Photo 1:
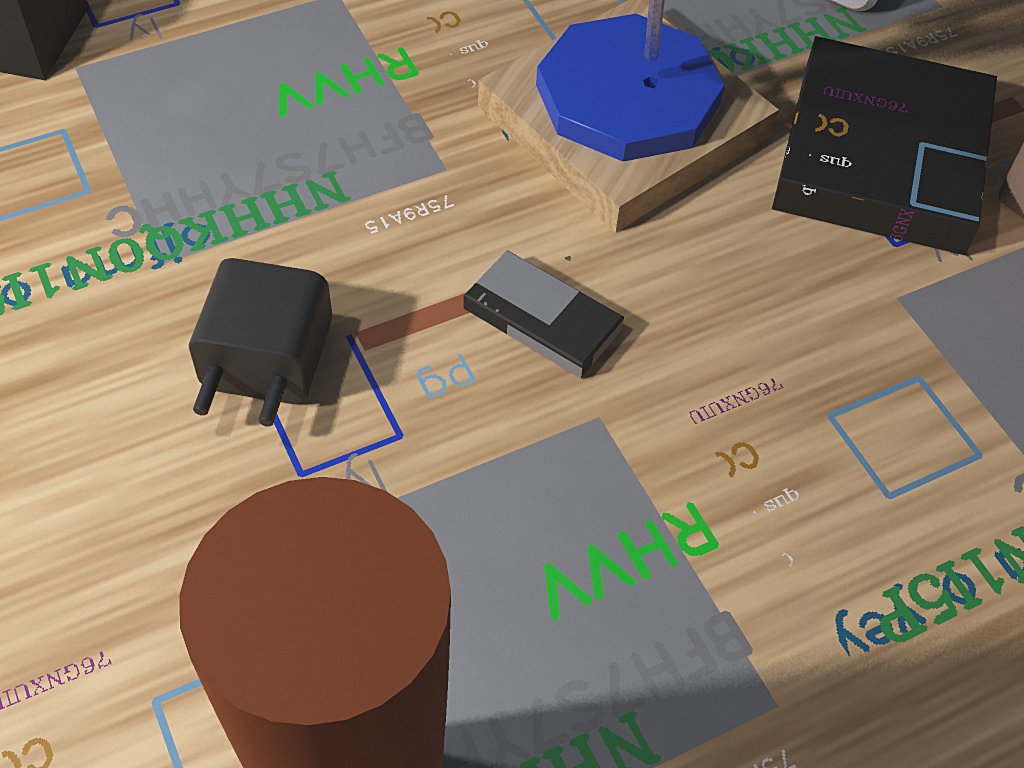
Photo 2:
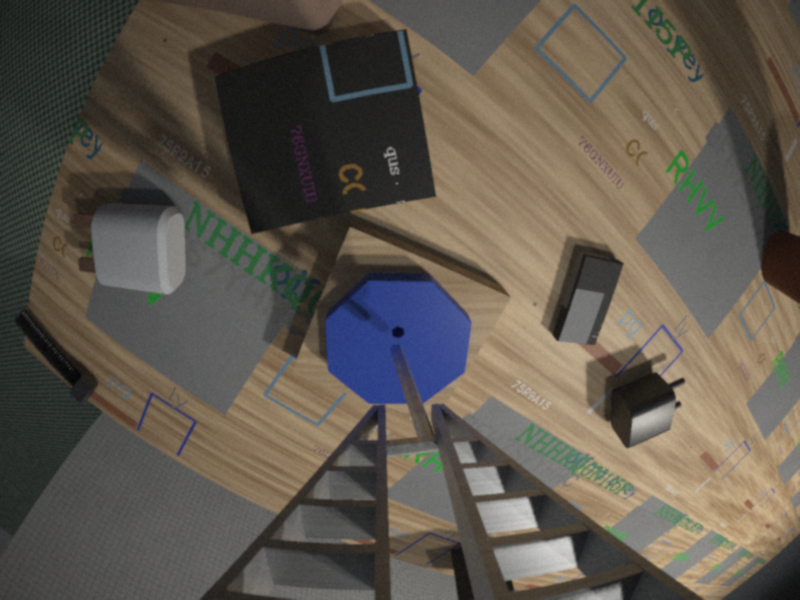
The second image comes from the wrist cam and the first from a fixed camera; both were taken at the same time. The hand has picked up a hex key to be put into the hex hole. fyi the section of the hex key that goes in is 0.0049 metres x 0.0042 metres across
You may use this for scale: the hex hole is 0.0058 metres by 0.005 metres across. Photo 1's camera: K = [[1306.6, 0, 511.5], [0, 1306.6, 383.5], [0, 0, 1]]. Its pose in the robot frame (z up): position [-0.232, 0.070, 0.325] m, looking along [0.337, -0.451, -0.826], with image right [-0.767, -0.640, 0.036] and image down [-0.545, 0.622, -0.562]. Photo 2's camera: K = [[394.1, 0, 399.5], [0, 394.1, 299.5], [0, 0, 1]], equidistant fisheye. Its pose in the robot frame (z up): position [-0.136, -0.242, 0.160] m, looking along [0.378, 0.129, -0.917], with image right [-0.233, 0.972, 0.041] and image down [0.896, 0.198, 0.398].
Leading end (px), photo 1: (651, 56)
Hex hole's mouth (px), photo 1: (651, 82)
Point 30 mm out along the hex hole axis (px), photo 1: (663, 11)
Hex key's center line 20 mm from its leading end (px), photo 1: (655, 13)
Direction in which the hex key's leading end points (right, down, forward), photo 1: [0.03, 0.46, 0.89]
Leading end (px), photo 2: (396, 348)
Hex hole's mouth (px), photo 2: (398, 332)
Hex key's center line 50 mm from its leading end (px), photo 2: (427, 438)
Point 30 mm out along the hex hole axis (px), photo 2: (401, 374)
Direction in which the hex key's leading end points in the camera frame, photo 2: [-0.18, -0.39, 0.90]
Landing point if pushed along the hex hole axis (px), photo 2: (395, 336)
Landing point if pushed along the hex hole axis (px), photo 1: (647, 78)

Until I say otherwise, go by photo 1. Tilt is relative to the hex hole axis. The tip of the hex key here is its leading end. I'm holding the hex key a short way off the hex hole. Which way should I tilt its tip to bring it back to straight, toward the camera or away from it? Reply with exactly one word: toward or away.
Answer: toward

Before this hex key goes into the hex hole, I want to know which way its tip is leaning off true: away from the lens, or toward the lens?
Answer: Away from the lens

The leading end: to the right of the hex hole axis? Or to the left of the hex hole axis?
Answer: Left

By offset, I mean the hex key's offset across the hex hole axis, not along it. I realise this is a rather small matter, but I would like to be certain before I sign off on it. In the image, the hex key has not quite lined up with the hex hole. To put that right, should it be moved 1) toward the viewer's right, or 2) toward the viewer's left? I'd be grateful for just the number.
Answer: 1

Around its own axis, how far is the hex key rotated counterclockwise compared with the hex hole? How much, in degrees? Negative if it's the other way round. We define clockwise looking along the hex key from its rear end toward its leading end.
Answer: +23.9

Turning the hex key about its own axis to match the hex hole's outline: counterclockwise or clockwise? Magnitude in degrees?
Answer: Clockwise, 23.9°

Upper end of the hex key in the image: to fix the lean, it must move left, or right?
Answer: right

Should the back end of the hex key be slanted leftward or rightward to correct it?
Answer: It should be slanted rightward.

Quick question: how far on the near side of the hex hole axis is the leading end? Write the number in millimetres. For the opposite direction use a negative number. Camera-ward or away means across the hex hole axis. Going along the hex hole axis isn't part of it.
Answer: -2

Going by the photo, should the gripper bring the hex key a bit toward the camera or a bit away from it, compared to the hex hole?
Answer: A bit toward the camera, 2 mm.
